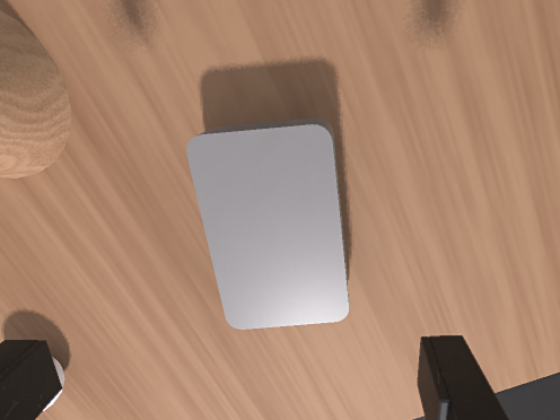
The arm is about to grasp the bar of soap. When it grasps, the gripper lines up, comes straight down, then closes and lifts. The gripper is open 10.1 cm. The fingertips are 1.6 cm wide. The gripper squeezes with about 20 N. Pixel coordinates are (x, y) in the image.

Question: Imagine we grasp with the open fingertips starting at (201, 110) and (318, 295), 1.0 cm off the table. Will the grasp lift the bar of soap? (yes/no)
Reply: no
